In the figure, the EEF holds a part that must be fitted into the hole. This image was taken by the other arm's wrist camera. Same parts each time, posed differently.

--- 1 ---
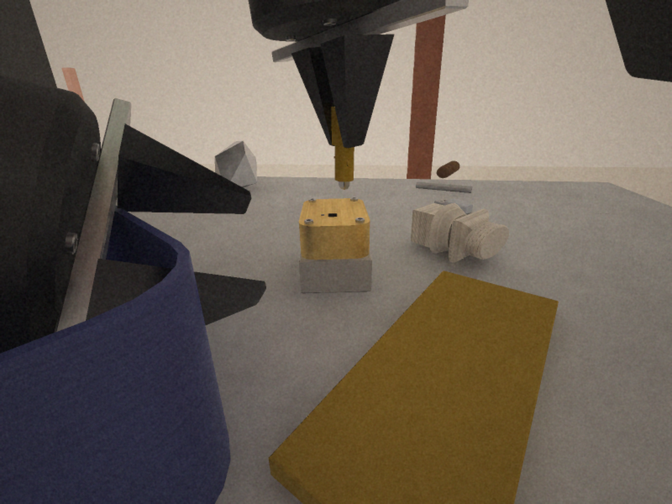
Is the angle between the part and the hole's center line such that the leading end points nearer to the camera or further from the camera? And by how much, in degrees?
1° further
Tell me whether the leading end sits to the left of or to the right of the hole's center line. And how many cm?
0.65 cm right
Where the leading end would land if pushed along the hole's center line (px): (344, 216)

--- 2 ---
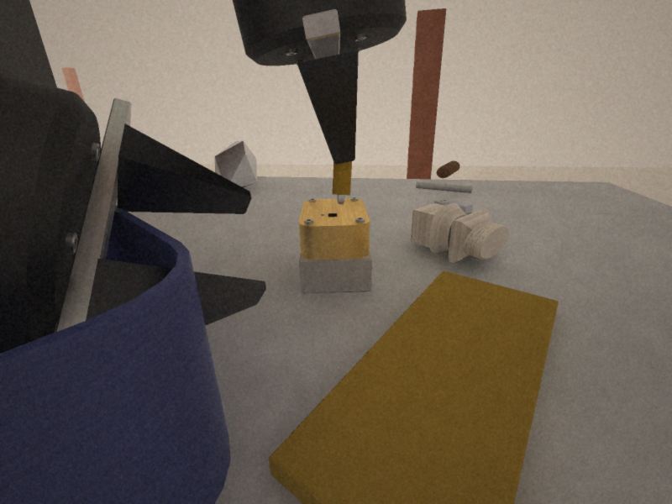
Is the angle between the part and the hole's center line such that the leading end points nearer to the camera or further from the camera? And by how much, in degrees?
14° nearer
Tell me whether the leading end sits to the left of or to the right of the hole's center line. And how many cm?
0.45 cm right
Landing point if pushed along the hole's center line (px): (341, 221)

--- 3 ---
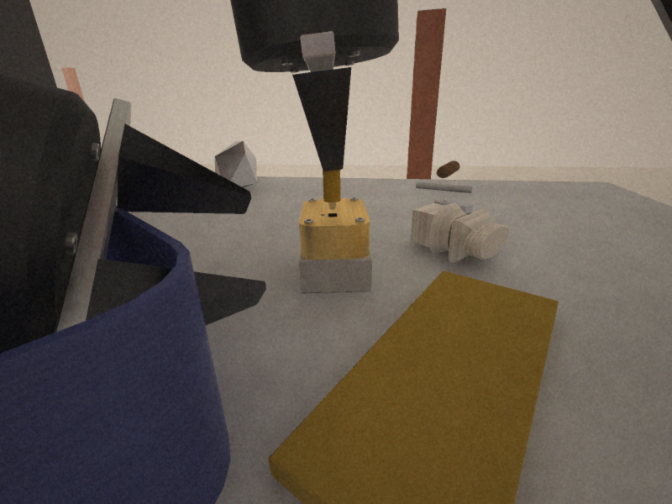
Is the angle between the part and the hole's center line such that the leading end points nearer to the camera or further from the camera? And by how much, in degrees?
0°
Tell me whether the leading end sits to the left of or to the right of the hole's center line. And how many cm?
0.00 cm
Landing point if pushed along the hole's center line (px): (332, 215)

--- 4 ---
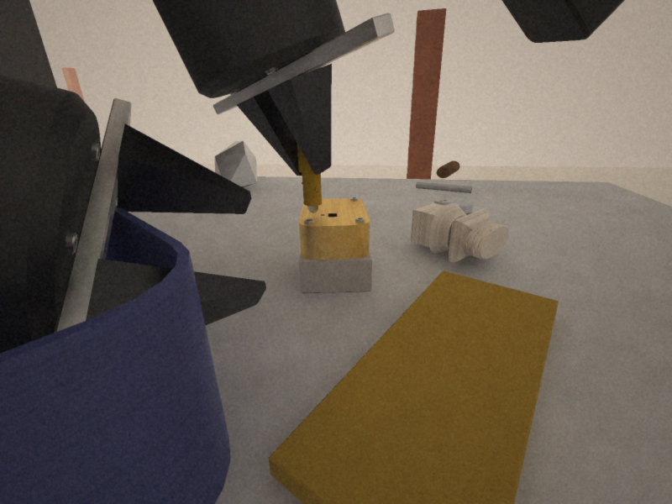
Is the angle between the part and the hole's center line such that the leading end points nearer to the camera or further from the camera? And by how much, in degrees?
0°
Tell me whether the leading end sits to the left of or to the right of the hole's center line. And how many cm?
1.07 cm left
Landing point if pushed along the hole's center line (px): (313, 215)

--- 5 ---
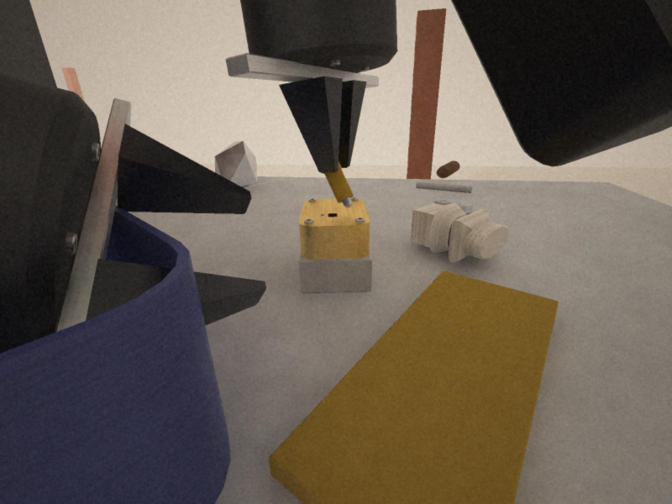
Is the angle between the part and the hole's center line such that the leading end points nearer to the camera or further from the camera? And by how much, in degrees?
25° nearer
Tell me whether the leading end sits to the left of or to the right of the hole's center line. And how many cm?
0.94 cm right
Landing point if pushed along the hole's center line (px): (349, 215)

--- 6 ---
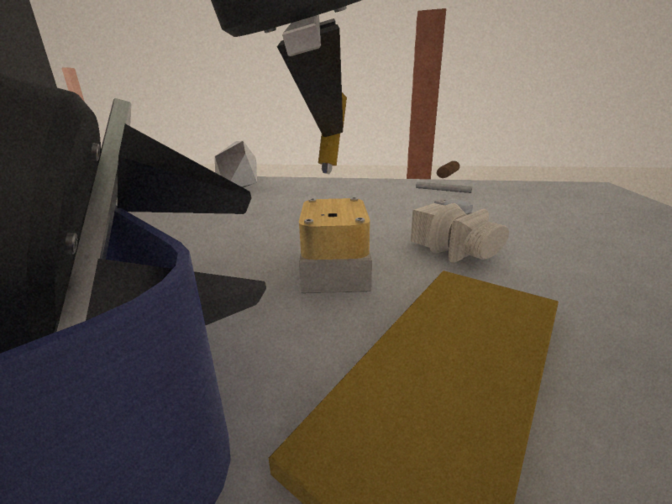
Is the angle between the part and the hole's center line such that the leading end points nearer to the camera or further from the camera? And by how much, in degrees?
18° nearer
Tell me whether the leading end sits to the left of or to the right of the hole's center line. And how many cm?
0.28 cm left
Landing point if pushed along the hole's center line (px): (327, 217)

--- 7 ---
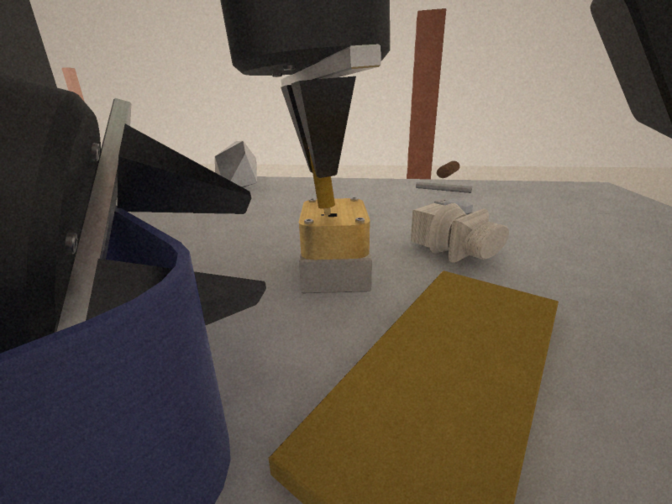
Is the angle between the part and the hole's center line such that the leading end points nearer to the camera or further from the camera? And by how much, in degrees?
0°
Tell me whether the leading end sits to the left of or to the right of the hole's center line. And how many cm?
0.25 cm left
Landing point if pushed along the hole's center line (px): (328, 215)

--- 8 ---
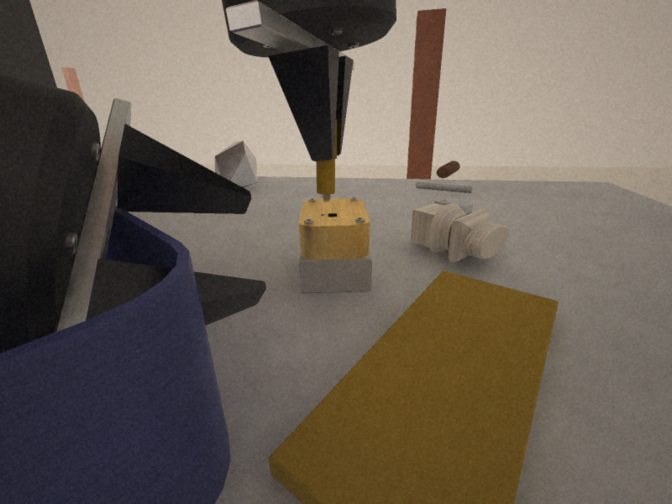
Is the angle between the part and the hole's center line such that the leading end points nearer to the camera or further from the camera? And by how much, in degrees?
0°
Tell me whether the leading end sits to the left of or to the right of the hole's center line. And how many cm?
0.33 cm left
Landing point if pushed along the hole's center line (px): (326, 219)
